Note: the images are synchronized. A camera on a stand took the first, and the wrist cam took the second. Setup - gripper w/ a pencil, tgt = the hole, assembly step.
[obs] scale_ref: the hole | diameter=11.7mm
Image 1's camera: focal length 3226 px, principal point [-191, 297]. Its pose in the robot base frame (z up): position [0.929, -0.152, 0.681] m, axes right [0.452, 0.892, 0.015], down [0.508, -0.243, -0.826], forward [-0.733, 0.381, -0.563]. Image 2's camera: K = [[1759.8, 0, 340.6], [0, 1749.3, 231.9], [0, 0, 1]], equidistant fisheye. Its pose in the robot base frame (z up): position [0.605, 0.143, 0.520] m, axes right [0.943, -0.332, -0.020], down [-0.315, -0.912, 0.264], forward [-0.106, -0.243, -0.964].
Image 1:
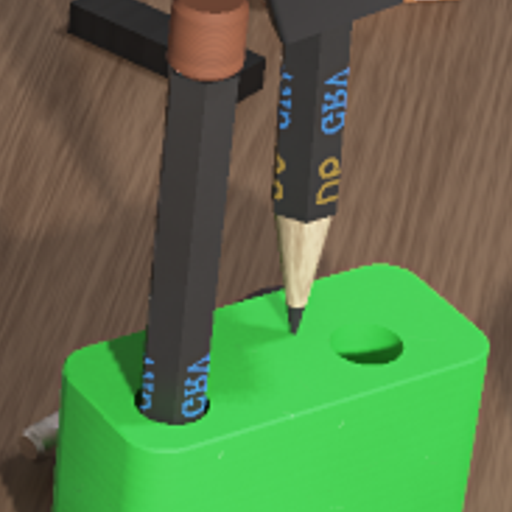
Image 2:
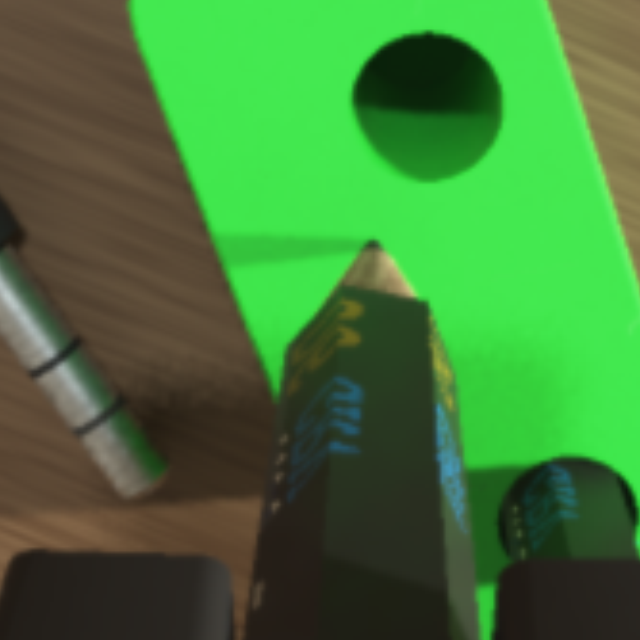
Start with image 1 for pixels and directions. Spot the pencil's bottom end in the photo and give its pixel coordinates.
[293, 333]

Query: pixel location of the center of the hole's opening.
[366, 344]

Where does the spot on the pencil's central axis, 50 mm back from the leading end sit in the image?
[314, 58]

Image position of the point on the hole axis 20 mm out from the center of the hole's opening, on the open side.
[381, 237]

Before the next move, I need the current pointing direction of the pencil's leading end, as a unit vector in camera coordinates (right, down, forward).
[0.02, 0.83, 0.56]

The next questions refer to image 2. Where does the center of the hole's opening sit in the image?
[427, 107]

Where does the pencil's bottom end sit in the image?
[373, 245]

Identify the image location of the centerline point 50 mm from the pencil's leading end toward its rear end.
[366, 551]

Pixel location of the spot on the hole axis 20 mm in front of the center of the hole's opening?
[435, 168]

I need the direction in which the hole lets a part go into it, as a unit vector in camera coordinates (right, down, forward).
[0.02, -0.26, 0.96]

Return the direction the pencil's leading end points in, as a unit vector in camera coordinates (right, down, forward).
[0.02, -0.30, 0.95]

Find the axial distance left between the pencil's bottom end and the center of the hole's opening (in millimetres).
0.2 mm

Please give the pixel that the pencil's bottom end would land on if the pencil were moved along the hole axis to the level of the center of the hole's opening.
[373, 244]

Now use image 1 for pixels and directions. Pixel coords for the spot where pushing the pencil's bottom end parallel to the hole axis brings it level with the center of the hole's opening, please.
[293, 333]

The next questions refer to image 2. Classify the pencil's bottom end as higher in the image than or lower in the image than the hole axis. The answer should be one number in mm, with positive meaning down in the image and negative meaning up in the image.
10.7

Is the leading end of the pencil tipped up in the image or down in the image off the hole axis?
up

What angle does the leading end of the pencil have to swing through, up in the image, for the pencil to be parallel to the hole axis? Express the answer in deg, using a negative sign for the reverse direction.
-2.1
